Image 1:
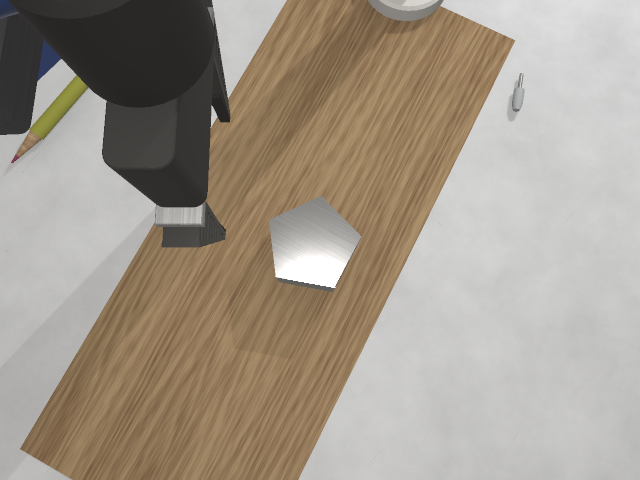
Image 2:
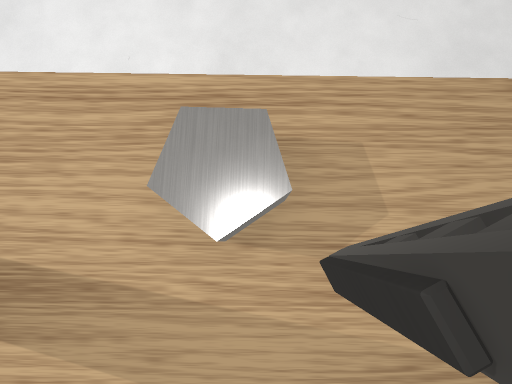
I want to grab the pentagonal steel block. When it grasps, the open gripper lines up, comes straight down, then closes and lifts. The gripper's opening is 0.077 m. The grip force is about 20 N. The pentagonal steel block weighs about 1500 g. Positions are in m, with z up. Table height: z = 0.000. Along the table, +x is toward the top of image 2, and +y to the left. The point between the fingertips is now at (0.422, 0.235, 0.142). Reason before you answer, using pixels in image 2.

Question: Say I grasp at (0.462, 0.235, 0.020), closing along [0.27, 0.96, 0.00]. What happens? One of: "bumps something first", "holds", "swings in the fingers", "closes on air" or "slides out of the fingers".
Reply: Open fingertips: (168, 199) and (284, 232)
Their height above the table: 0.020 m
Way in: a finger hits the pentagonal steel block at (157, 188).
Answer: bumps something first
